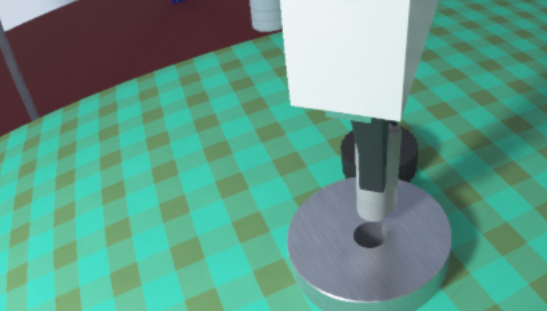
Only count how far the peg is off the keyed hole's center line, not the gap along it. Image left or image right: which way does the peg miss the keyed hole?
Image right

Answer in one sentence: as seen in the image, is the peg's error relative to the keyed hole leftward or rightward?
Its error is rightward.

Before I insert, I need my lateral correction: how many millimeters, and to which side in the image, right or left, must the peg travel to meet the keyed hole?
3 mm, left

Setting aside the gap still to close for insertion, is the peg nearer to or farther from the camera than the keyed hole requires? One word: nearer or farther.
farther

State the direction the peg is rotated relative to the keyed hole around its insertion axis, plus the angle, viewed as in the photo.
clockwise, 24°
